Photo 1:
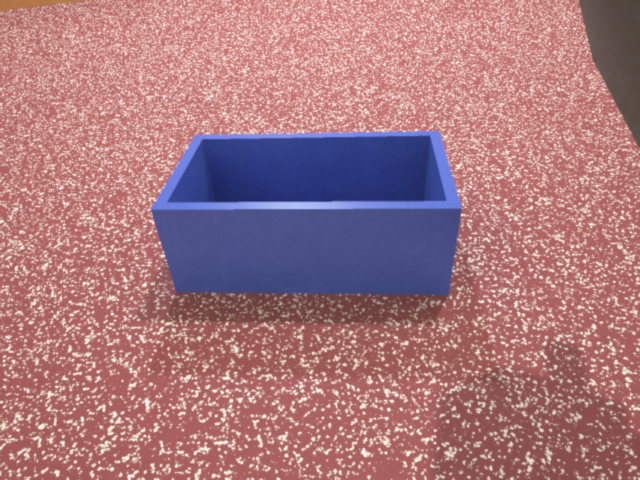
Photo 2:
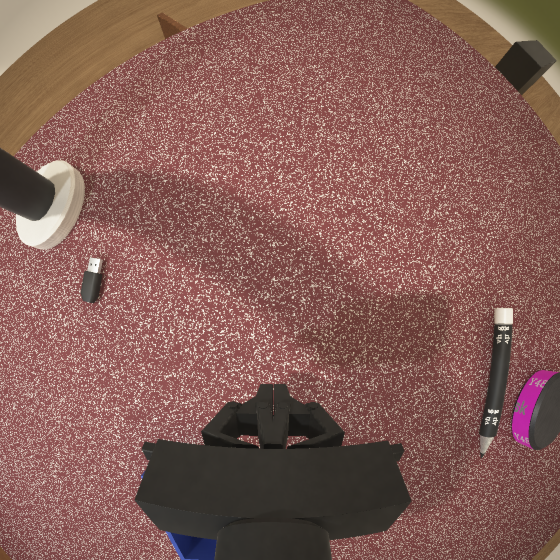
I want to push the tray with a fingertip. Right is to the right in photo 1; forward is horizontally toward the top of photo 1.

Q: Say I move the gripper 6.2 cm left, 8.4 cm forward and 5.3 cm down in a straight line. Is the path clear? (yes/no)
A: no
